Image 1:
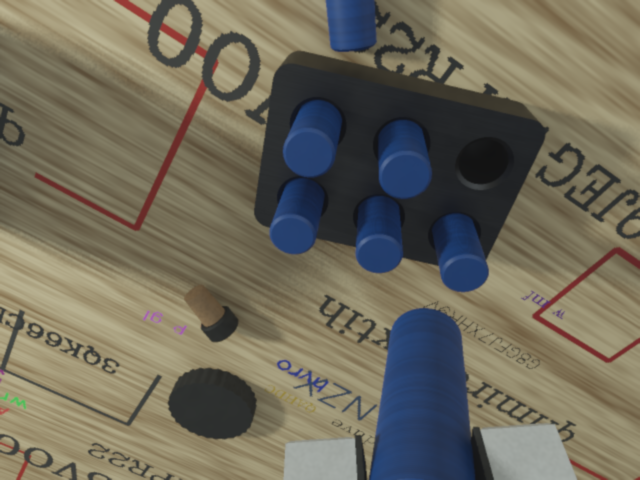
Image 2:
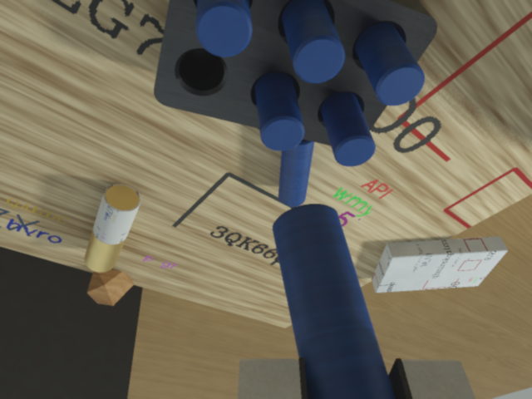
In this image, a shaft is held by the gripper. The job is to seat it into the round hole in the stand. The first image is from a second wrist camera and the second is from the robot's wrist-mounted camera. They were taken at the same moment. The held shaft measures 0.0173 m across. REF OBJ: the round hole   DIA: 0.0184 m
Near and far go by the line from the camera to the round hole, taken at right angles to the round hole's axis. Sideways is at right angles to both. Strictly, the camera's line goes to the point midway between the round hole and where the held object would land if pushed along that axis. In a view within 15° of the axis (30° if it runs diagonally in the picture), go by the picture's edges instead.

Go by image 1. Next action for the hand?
Tilt the shaft's rear end 3° right and 11° to the far side, pivoting on its leading end. Move the shaft 30 mm right. Then guide it straight in.
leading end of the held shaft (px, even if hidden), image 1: (425, 336)
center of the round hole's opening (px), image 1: (484, 164)
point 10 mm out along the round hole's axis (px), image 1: (489, 175)
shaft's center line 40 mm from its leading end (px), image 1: (421, 467)
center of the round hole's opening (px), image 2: (201, 73)
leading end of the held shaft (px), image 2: (304, 219)
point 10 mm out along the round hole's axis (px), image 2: (201, 87)
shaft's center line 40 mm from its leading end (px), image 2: (347, 387)
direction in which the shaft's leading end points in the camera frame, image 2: [-0.17, -0.84, 0.51]
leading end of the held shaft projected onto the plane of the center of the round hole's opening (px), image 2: (273, 54)
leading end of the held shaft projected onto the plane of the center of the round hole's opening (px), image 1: (407, 187)
